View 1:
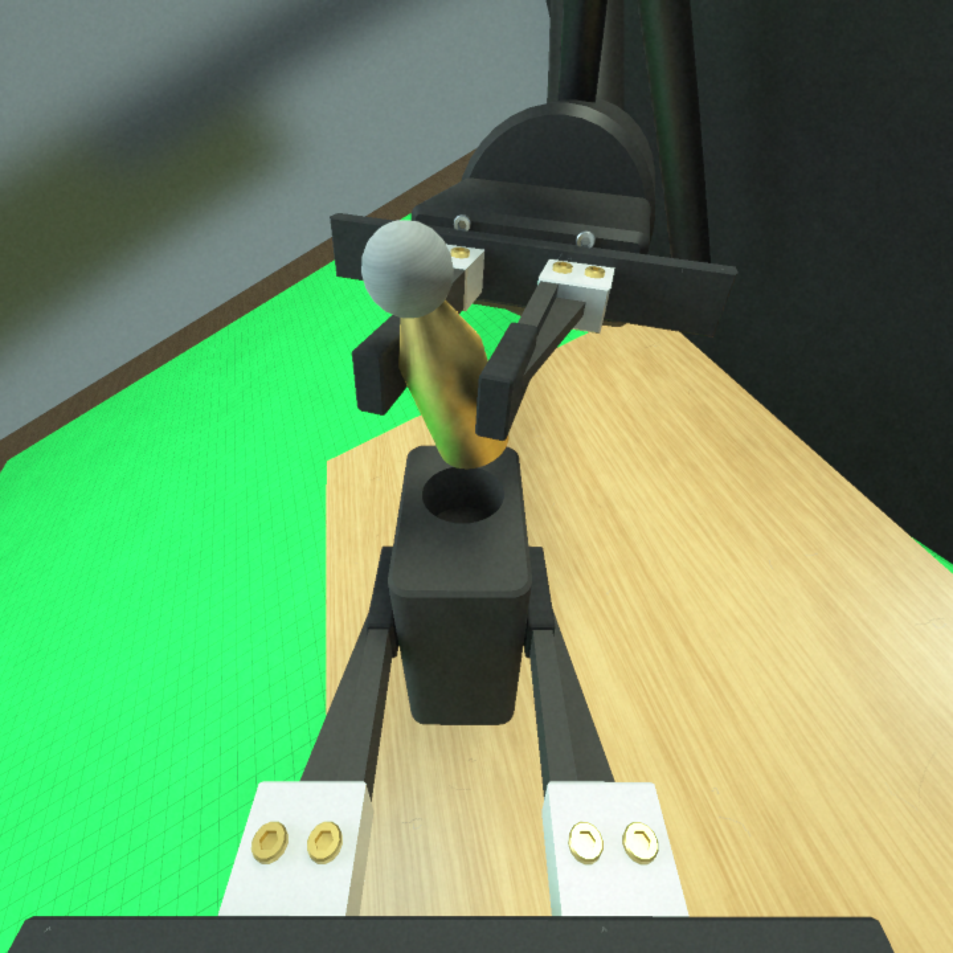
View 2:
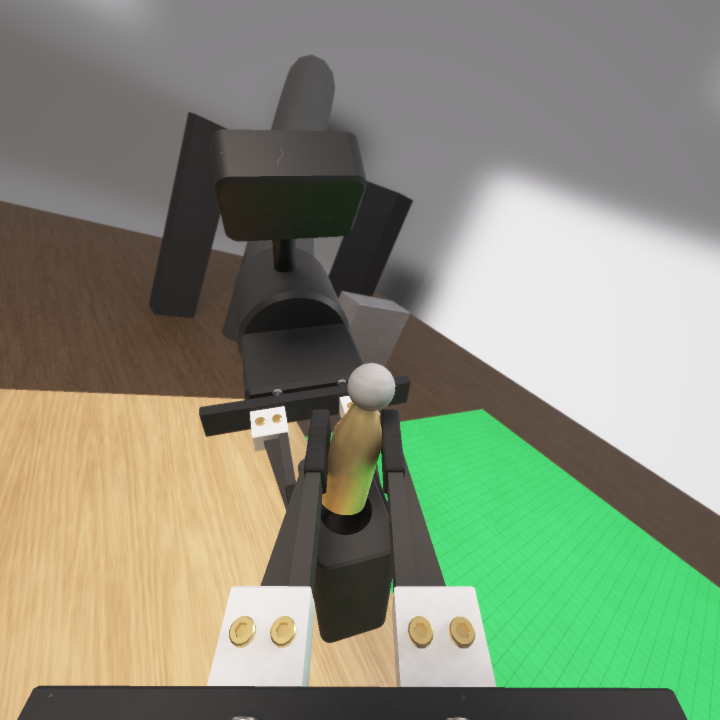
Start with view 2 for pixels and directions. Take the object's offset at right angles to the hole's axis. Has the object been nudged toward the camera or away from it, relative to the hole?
Toward it
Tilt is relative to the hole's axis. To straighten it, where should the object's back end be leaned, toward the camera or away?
It should be leaned toward the camera.
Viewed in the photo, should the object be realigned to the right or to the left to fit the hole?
Right
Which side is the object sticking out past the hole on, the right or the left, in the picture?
left
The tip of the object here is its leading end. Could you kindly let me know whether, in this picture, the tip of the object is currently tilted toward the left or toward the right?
The tip is tilted toward the left.
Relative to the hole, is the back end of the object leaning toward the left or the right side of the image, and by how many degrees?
Toward the right side, 11 degrees
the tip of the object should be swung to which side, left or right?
right
